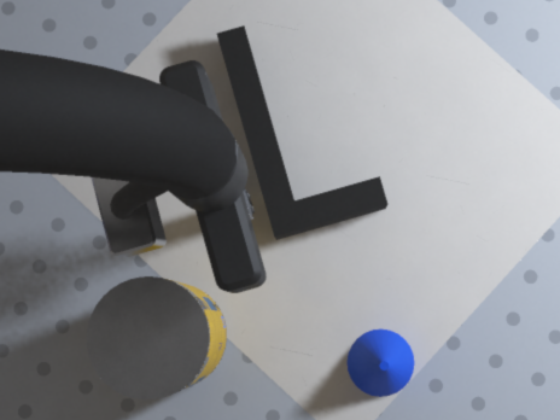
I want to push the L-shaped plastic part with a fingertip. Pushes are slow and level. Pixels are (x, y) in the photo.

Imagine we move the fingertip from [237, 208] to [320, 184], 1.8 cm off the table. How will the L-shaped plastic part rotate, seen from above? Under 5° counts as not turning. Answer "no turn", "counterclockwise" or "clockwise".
counterclockwise
